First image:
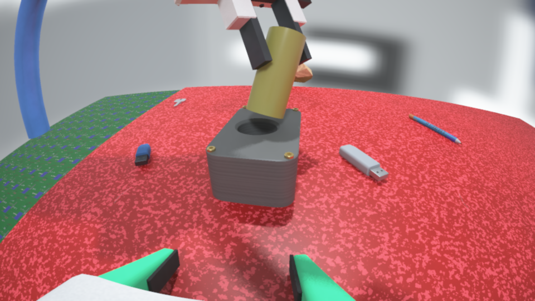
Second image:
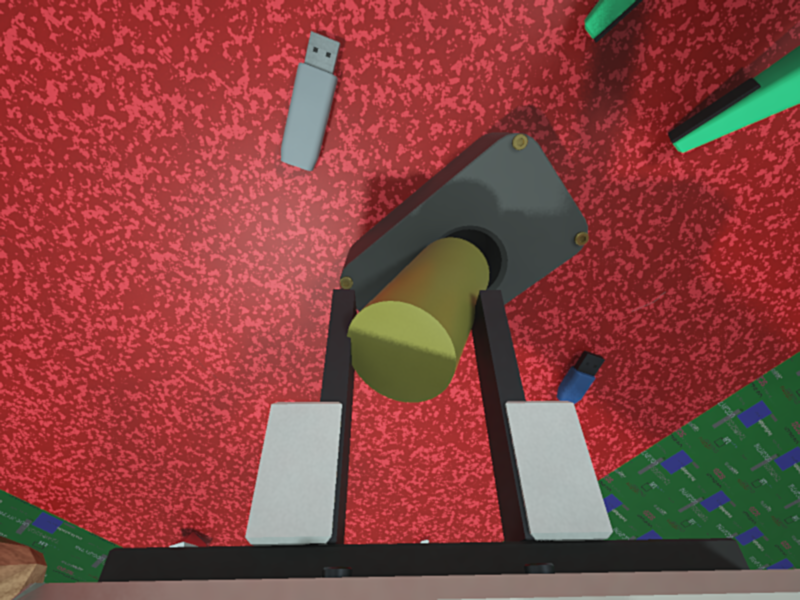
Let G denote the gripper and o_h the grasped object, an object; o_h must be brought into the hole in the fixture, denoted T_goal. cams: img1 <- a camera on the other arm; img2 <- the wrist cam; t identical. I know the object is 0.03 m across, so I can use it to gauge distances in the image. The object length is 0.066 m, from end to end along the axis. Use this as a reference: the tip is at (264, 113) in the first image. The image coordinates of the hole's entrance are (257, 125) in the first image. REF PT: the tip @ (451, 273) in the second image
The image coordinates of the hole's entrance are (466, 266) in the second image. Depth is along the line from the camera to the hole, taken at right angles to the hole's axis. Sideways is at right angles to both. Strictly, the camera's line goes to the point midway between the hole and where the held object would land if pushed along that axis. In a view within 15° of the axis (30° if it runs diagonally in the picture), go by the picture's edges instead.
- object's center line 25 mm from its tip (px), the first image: (273, 82)
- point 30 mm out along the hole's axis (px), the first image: (256, 87)
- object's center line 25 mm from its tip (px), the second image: (436, 296)
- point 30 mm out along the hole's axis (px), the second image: (482, 293)
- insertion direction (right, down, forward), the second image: [-0.03, -0.40, 0.92]
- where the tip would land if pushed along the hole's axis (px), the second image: (448, 267)
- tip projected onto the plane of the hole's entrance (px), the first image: (264, 123)
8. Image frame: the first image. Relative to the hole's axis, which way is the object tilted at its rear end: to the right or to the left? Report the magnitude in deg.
16° right
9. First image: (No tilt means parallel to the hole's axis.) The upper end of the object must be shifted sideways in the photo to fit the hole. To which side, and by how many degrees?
Left, 16°
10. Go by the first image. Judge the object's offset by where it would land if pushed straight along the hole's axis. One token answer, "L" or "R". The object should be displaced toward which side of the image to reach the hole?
L
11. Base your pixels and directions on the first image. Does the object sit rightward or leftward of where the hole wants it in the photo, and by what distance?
Rightward, 6 mm
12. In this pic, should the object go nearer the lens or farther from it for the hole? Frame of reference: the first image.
Nearer
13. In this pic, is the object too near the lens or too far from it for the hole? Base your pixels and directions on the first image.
Too far
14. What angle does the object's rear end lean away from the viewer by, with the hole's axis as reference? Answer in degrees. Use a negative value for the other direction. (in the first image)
13
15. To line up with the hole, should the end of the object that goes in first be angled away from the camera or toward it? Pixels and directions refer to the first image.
away
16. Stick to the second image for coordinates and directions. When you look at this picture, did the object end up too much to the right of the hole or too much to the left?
left
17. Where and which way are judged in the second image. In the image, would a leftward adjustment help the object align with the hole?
No
